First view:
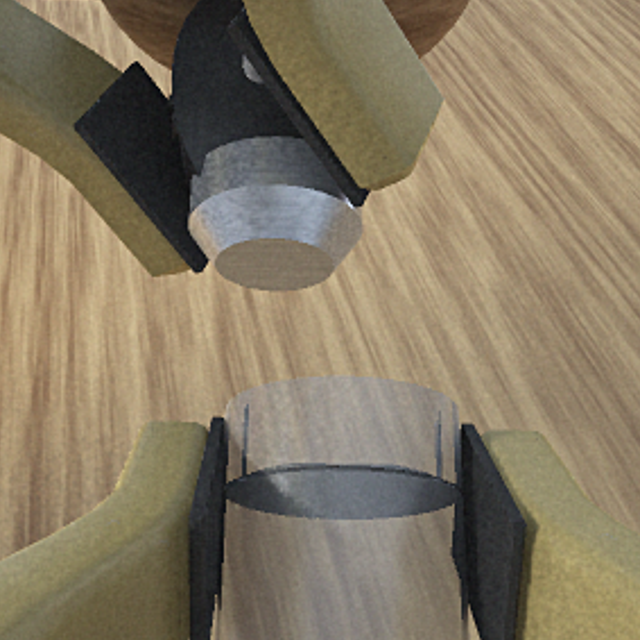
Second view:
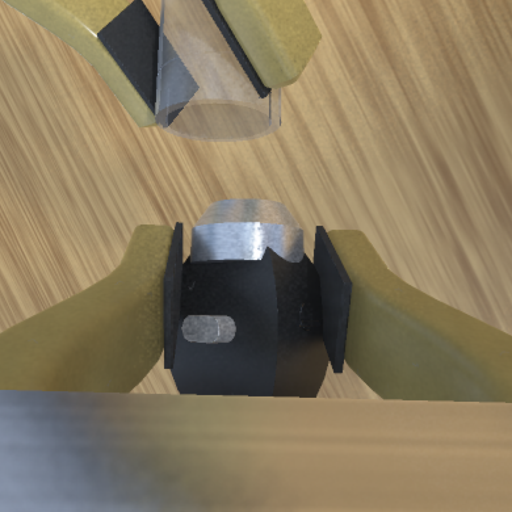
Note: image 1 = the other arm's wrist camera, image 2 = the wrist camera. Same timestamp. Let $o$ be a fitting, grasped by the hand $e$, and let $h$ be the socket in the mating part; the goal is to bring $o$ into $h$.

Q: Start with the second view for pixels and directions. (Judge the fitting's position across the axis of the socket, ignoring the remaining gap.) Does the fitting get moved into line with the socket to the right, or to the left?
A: left
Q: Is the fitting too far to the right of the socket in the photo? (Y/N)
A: Y
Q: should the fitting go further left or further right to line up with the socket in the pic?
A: further left
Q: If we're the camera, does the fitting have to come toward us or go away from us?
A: away from us
